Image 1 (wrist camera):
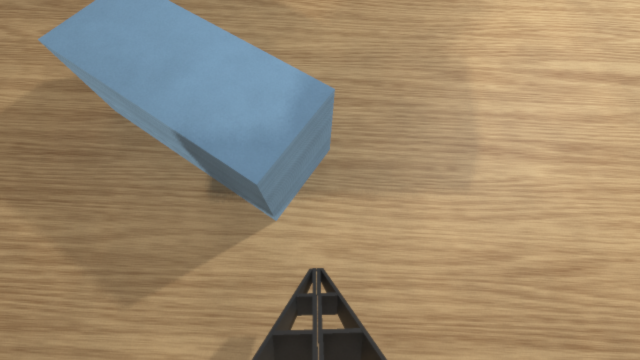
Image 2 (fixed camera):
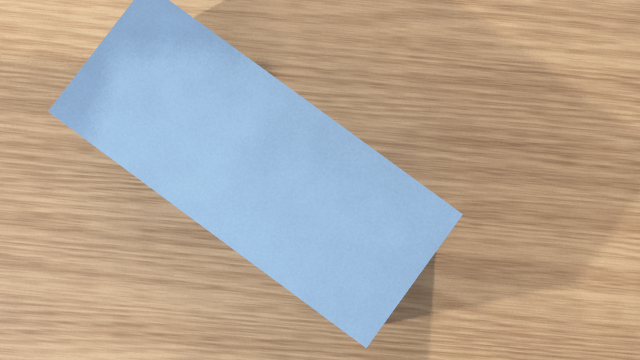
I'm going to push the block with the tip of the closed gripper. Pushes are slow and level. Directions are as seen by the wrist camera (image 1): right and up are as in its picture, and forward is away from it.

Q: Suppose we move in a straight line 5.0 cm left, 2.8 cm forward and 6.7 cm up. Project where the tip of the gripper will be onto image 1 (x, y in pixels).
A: (224, 131)

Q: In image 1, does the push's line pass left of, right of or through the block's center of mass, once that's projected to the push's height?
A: Through it

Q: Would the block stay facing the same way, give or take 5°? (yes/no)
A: yes
